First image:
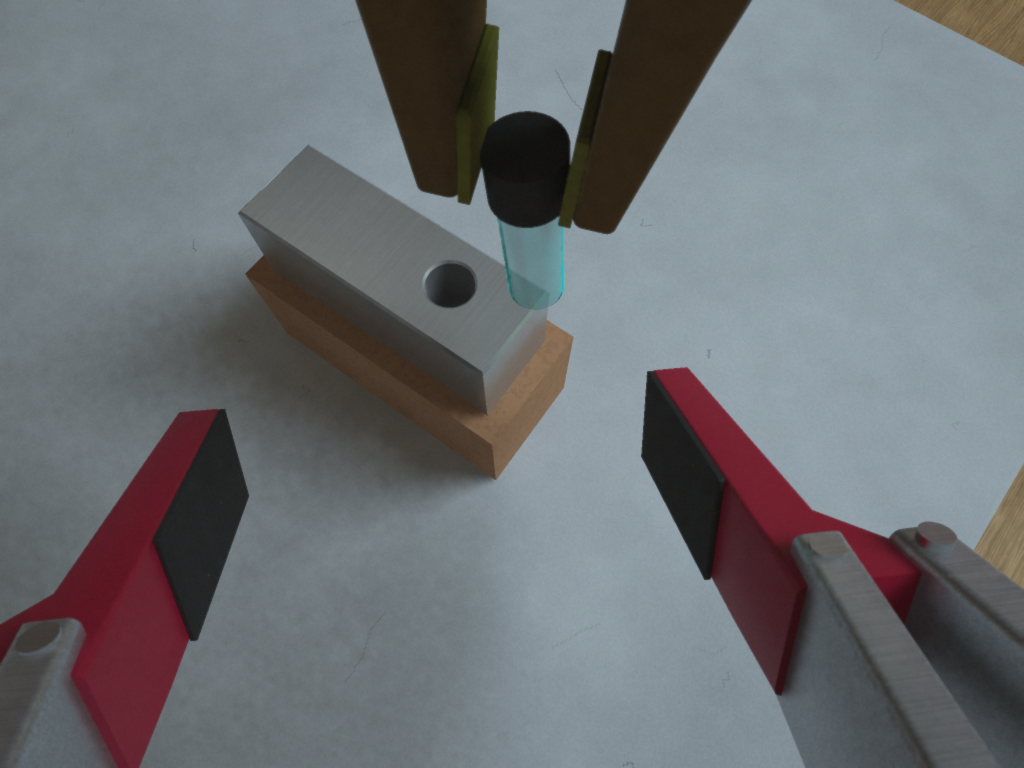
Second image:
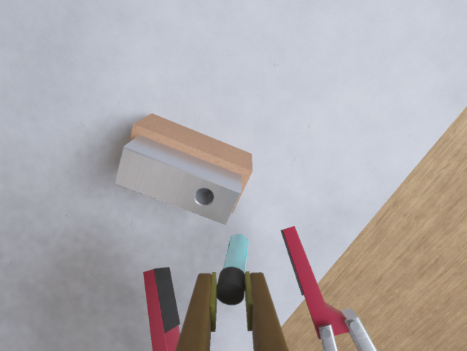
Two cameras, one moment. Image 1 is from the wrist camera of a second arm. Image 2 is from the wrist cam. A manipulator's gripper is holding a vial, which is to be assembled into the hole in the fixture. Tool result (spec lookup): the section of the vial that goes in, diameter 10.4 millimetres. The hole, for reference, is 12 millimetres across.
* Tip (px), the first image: (536, 287)
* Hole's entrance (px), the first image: (449, 283)
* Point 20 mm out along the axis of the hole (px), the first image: (441, 234)
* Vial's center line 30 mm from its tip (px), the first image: (527, 181)
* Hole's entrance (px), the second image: (204, 196)
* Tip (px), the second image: (239, 241)
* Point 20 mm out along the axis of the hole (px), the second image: (199, 213)
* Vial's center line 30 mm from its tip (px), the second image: (231, 281)
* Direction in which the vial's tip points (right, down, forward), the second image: [0.12, -0.39, 0.91]
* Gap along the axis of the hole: 27.7 mm
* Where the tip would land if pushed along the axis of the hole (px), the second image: (240, 214)
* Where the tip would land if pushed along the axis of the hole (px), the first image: (532, 349)
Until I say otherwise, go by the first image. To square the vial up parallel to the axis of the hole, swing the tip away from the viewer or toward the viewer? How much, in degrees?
Away, 1°
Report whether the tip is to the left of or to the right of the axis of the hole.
Right
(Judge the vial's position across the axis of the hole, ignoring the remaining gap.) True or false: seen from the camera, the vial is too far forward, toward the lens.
True
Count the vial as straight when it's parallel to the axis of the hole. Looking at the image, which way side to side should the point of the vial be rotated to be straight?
Left
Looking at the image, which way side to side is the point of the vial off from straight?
Right
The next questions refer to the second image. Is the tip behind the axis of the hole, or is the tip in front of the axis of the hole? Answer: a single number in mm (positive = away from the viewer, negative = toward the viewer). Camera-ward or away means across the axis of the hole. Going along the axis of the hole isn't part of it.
8.2
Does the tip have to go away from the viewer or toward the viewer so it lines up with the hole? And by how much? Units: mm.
Toward, 8.2 mm
